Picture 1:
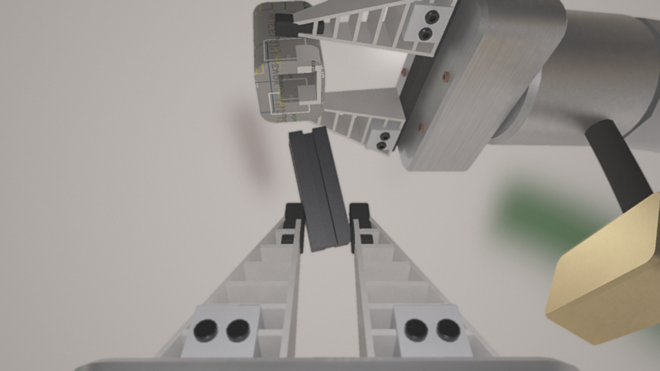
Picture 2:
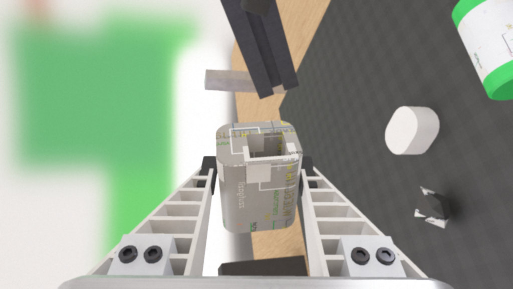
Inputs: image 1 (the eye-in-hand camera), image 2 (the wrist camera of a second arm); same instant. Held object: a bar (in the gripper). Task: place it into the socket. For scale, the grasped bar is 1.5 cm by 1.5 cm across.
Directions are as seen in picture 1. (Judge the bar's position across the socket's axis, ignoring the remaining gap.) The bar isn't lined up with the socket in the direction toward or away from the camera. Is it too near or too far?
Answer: Too near
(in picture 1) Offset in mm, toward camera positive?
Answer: 2 mm
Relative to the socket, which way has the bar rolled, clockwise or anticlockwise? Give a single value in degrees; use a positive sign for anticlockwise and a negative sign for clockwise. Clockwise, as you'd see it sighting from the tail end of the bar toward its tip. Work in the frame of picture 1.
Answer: 0
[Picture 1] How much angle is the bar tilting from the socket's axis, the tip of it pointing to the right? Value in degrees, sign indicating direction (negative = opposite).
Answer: -6
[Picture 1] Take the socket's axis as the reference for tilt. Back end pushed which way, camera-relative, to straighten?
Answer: Toward the camera.
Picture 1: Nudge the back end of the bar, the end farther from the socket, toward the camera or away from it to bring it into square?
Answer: Toward the camera
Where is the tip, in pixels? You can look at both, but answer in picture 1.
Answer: (306, 136)
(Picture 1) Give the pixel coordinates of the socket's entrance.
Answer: (298, 88)
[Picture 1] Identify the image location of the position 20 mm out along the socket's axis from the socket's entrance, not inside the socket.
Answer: (301, 120)
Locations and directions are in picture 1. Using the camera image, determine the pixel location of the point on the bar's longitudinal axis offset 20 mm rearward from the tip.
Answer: (317, 182)
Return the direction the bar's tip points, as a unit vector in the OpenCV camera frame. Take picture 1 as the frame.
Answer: [-0.22, -0.95, 0.23]
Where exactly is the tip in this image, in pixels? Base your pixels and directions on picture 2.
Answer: (275, 81)
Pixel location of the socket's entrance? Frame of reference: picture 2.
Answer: (267, 144)
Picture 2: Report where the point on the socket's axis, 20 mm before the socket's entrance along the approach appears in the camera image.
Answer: (268, 105)
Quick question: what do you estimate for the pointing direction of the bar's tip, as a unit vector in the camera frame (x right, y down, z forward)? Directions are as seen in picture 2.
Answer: [0.31, 0.65, 0.70]
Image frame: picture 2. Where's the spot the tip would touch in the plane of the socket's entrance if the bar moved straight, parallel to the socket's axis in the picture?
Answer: (272, 145)
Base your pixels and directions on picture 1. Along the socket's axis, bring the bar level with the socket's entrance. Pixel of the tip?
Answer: (300, 83)
